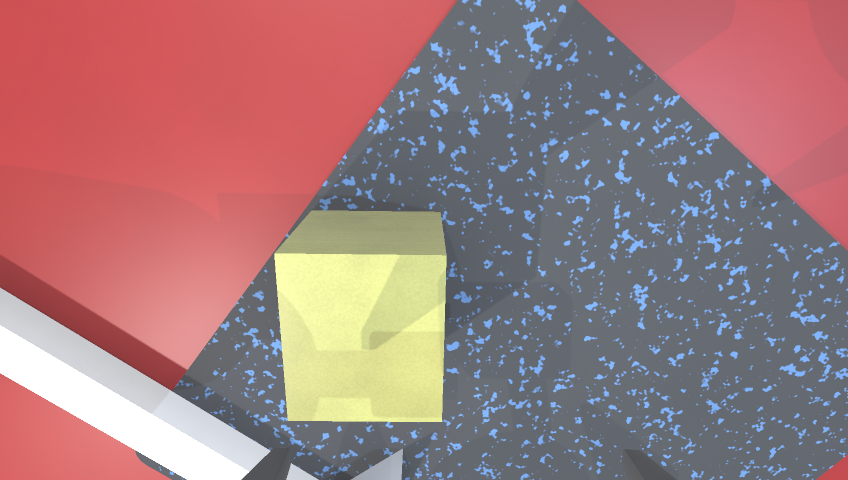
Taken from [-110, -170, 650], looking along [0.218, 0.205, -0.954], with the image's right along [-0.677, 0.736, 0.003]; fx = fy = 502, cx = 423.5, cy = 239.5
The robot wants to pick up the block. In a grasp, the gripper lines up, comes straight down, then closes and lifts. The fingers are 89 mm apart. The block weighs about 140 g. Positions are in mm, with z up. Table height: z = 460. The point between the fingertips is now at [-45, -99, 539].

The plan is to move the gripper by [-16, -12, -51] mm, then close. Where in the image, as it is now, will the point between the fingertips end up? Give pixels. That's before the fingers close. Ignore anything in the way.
[453, 307]

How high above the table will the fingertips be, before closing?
28 mm

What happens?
A finger hits the block on the way in.
